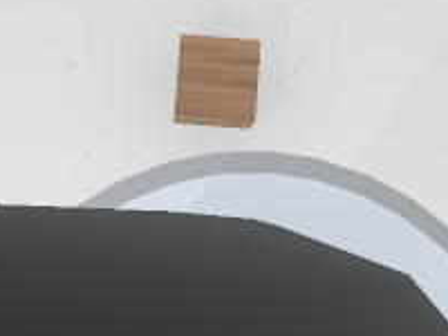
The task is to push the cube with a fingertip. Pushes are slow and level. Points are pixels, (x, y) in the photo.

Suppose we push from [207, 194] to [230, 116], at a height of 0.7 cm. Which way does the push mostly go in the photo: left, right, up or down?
up

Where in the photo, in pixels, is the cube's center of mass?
[216, 82]

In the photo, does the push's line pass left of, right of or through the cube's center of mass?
Right of it

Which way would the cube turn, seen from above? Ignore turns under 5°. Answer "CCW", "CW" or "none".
CCW
